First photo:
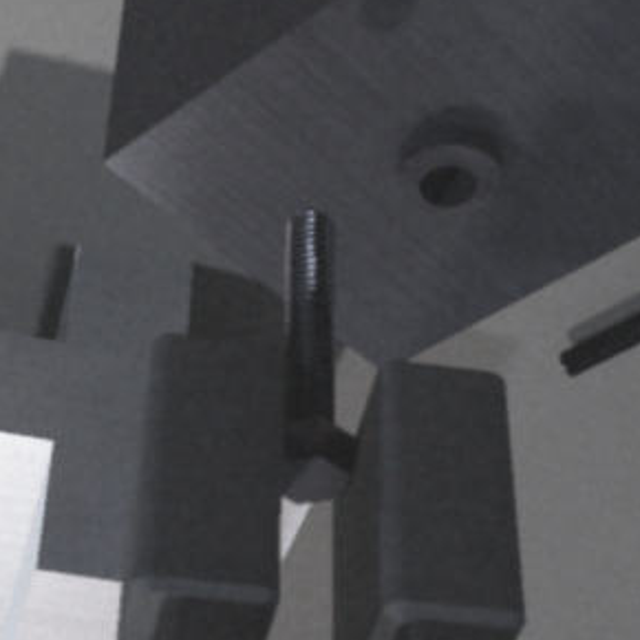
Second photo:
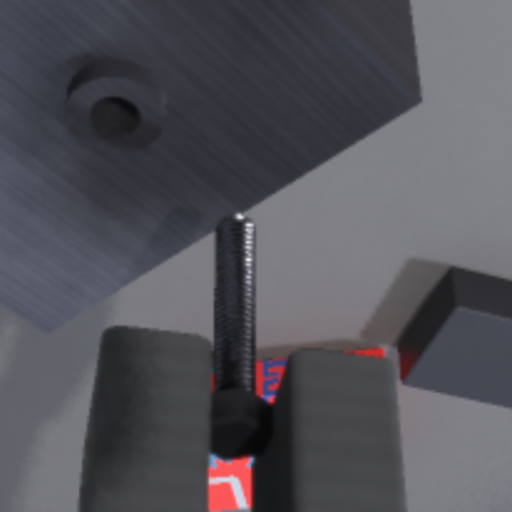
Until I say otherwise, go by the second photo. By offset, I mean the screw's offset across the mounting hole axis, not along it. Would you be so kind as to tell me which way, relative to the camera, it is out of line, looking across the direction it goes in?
Away from the camera
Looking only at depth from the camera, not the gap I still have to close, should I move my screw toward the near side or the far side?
Toward the near side.
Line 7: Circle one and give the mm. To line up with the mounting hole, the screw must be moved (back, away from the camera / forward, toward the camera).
Forward, toward the camera, 3 mm
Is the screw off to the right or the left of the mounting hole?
It's off to the right.
